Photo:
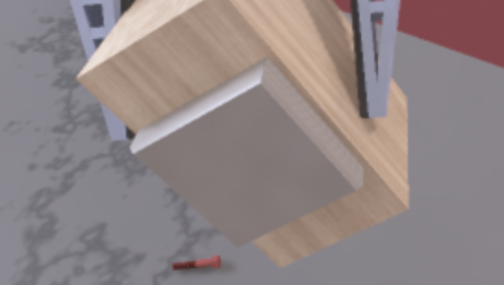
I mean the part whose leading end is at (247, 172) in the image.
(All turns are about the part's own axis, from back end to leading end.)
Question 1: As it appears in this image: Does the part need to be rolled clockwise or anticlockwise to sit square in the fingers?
Clockwise
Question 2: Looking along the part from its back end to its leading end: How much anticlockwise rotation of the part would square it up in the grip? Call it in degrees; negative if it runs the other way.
26
